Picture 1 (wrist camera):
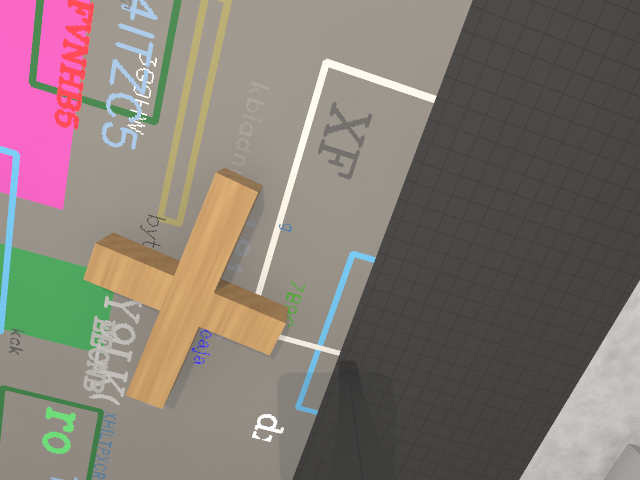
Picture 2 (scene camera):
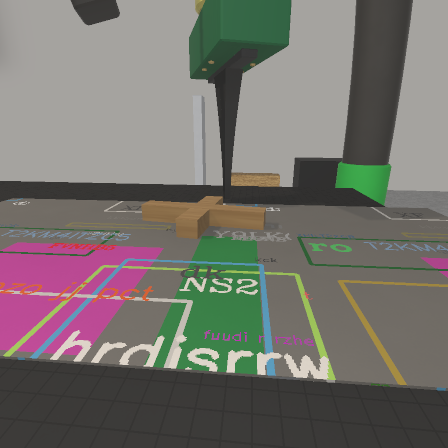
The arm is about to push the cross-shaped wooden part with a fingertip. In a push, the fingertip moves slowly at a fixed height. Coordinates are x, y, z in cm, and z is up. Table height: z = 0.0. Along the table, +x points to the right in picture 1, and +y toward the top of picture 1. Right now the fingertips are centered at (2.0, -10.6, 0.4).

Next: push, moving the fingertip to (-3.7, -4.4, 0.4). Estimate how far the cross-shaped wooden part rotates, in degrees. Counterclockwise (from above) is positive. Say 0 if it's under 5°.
44

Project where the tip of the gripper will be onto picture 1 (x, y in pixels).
(209, 231)
